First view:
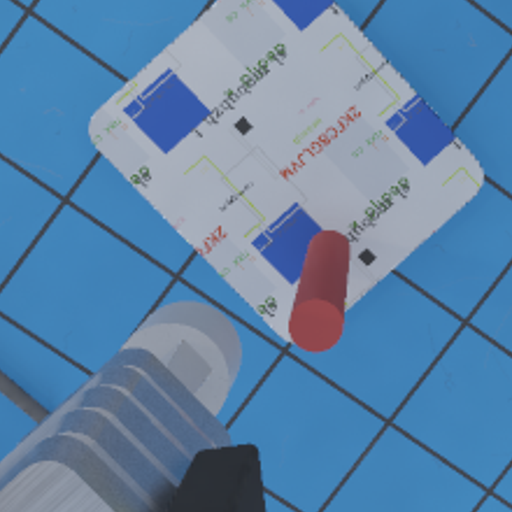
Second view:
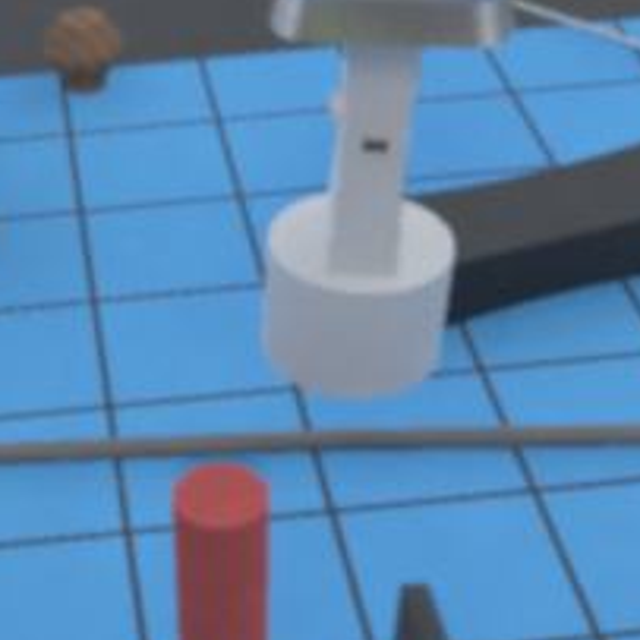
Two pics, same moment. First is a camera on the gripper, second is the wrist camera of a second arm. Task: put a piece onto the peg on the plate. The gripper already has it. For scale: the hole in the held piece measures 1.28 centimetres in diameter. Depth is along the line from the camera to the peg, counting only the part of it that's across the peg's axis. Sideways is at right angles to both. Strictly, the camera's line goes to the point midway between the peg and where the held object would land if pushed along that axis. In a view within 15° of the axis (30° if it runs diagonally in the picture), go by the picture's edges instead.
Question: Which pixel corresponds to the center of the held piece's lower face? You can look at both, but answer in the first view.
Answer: (187, 353)
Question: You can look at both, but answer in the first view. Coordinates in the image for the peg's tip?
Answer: (315, 325)
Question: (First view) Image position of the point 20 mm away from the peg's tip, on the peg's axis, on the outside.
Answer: (309, 360)
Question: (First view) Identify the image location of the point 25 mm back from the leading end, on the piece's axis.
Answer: (158, 398)
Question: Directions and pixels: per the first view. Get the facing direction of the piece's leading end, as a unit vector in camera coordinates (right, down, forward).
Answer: [-0.05, -0.08, 1.00]
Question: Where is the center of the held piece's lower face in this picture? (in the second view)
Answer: (349, 346)
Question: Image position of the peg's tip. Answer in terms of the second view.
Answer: (220, 495)
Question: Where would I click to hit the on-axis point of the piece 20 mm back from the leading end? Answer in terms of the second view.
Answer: (364, 208)
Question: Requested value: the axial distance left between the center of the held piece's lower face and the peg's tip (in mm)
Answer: 7.1
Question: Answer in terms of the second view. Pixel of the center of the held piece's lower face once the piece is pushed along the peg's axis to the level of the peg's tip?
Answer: (347, 390)
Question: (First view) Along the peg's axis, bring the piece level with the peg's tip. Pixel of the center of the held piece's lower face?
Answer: (194, 341)
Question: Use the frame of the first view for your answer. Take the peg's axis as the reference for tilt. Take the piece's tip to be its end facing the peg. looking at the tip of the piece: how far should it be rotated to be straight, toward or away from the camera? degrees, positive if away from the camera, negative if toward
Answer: -1.5°
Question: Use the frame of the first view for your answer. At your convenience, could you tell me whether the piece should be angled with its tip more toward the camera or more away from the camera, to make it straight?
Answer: Toward
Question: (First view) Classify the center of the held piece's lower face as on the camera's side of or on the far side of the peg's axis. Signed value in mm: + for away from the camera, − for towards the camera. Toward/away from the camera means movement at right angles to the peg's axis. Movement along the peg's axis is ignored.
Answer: 11.5
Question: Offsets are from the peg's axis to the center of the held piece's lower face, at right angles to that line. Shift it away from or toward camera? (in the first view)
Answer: Toward
